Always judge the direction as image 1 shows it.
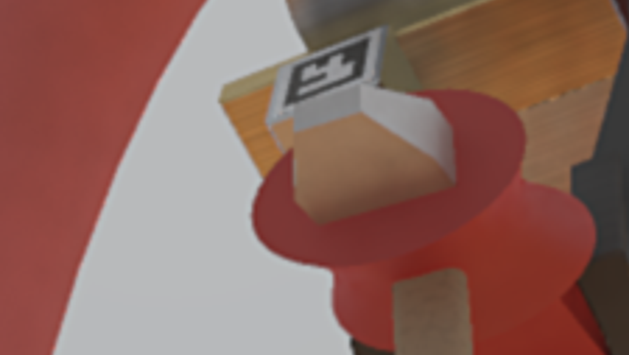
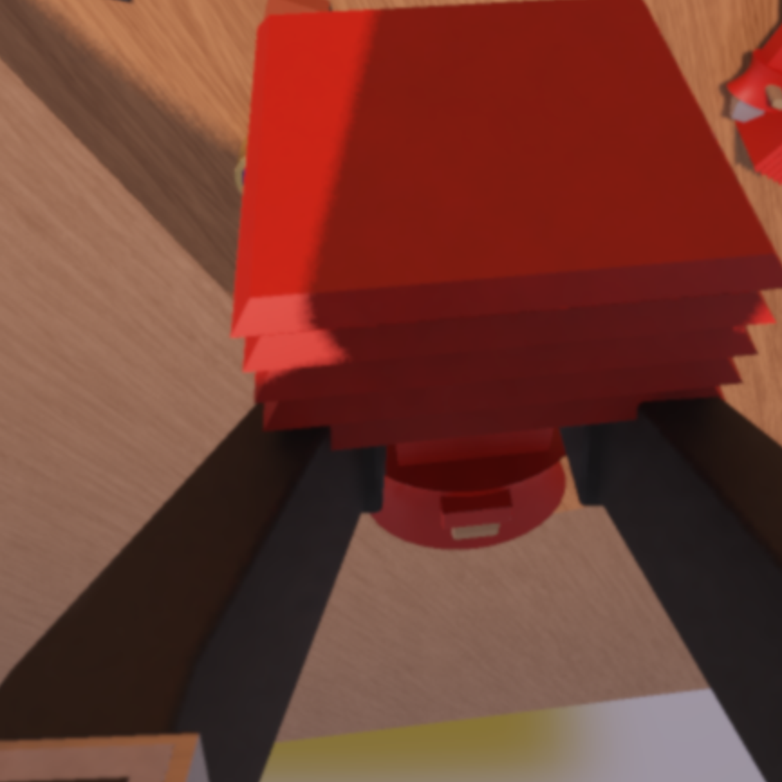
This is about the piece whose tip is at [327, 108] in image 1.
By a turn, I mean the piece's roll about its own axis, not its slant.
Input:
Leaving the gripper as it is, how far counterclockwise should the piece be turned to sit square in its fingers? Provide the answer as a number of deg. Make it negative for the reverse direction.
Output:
5
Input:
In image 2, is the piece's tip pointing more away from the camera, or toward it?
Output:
Away
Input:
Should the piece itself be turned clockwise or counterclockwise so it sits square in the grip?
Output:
Counterclockwise
